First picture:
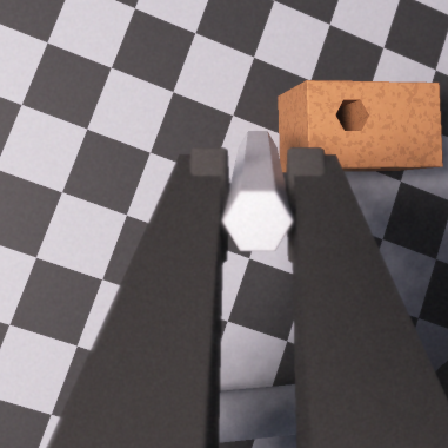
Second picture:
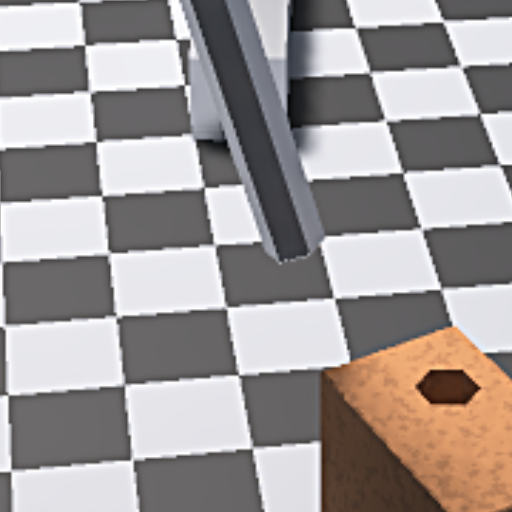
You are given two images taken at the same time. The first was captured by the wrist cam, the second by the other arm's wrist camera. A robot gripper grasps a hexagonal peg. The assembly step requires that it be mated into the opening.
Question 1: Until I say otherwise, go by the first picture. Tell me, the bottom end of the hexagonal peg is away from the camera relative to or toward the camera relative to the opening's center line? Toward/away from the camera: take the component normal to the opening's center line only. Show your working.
The first picture: leading end at (257, 147), opening at (352, 115)
The second picture: leading end at (296, 246), opening at (447, 387)
Let g be the gap along the axis, d the offset away from the first picture's camera, and s the offset downward in the first picture
s ≈ 0.5 mm
In the first picture it looks -26.6 mm out along the axis: 0.37 g + 0.93 d = -26.6
In the second picture it looks 22.0 mm out along the axis: 0.78 g - 0.39 d - 0.48 s = 22.0
Solving: g = 11.9 mm, d = -33.3 mm
Answer: toward

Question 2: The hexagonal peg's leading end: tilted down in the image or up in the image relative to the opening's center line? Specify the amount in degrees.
up, 7°

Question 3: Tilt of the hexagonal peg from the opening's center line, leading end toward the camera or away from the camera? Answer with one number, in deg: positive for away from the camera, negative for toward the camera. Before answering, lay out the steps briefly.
Leading end at (257, 147)
50 mm back along its center line: (257, 180)
If it were straight, that would be at (314, 129)
The difference has a component of 66.5 px toward the camera
At about 4.88 px/mm, that's 66.5 / 4.88 = 13.6 mm
Its back end leans asin(13.6 / 50) = 16° that way, so its leading end points away from the camera
Answer: 16
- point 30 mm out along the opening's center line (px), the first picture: (394, 101)
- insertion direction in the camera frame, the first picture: [-0.23, 0.09, 0.97]
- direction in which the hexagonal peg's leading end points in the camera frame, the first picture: [0.00, -0.11, 0.99]
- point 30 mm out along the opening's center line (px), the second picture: (455, 233)
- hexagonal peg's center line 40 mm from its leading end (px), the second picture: (224, 32)
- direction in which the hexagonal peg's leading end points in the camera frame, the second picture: [0.26, 0.84, 0.47]
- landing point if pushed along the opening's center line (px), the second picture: (296, 303)
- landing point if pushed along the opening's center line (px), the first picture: (248, 150)
